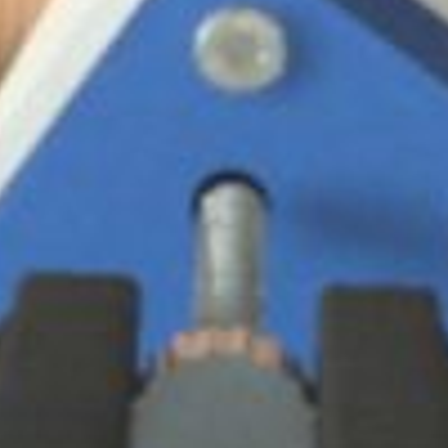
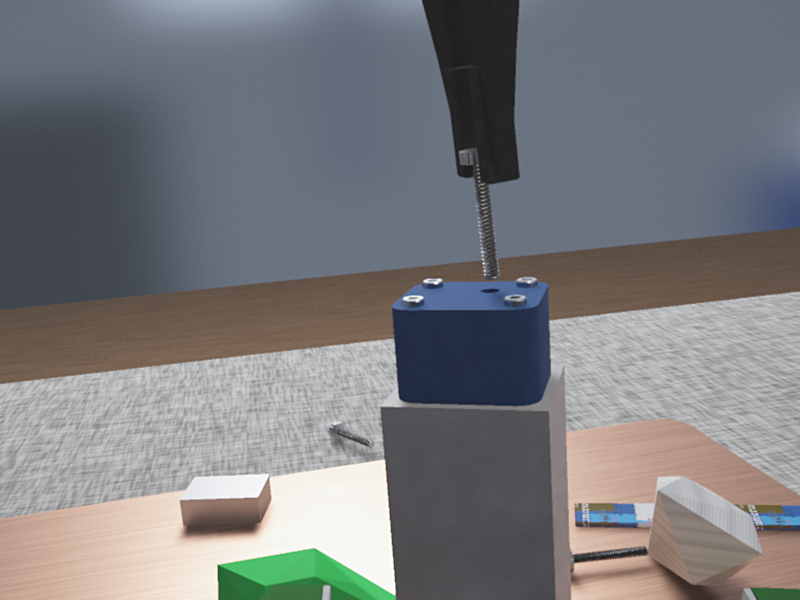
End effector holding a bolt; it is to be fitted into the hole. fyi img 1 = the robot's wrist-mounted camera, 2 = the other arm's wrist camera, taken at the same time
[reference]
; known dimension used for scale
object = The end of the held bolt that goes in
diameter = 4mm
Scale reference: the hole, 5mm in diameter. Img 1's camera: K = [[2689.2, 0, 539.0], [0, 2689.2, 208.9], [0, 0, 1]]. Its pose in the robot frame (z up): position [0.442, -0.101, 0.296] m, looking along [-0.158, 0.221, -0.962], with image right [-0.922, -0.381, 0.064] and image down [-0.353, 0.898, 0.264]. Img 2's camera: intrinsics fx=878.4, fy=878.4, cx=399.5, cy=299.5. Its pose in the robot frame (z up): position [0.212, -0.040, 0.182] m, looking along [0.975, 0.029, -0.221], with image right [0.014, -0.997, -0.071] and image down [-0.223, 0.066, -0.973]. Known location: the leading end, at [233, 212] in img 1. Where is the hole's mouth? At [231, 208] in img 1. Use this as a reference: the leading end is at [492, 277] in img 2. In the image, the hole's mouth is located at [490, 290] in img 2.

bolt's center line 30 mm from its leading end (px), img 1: [224, 414]
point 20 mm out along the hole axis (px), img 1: [214, 303]
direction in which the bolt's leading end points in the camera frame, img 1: [-0.09, -0.34, 0.94]
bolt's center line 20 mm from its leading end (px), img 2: [483, 200]
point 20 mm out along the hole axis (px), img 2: [486, 213]
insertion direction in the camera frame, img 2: [0.07, 0.97, 0.22]
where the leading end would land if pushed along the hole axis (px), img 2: [492, 290]
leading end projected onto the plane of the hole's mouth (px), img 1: [235, 197]
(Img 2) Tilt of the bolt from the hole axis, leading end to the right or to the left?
right
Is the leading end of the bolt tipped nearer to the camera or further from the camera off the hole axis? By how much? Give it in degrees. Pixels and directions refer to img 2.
further, 4°
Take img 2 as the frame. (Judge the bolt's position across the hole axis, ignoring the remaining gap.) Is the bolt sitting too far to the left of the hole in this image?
No
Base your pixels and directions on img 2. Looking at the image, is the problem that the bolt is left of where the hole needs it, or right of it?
It's right of it.
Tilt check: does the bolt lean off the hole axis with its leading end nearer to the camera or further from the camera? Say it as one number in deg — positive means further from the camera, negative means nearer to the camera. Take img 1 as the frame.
-4
